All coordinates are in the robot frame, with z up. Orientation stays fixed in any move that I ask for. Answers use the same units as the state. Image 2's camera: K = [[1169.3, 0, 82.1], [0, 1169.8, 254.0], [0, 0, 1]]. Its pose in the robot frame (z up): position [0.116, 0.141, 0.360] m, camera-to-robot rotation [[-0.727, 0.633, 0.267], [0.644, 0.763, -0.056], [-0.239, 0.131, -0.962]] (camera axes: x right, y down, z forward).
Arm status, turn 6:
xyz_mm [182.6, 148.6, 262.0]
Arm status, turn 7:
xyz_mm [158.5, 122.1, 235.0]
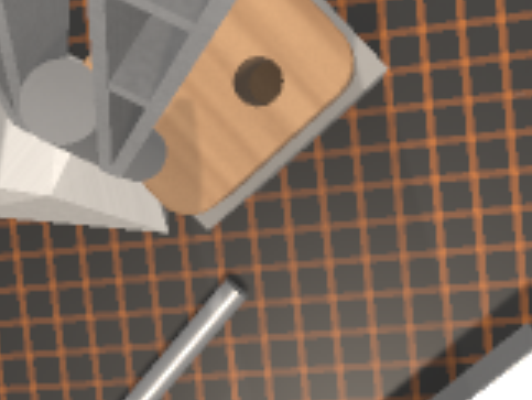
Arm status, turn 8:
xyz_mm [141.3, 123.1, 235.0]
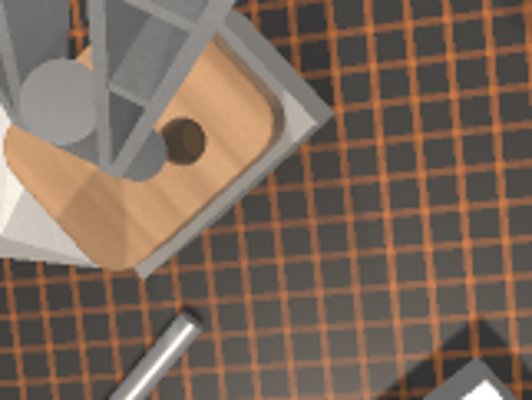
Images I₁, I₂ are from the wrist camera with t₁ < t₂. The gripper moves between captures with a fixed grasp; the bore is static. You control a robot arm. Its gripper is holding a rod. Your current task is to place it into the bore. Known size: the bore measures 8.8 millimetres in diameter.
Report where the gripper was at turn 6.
[182.6, 148.6, 262.0]
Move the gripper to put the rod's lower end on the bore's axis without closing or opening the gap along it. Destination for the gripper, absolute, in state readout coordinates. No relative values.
[141.2, 123.0, 235.0]
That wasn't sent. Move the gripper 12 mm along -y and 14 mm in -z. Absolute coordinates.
[141.3, 111.1, 221.0]
